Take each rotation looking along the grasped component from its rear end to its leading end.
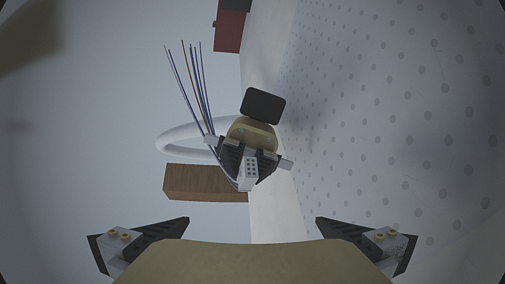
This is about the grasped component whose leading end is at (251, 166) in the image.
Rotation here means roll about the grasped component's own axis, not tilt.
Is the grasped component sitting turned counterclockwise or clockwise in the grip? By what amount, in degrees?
Clockwise, 17°
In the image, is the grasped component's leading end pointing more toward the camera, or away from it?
Toward
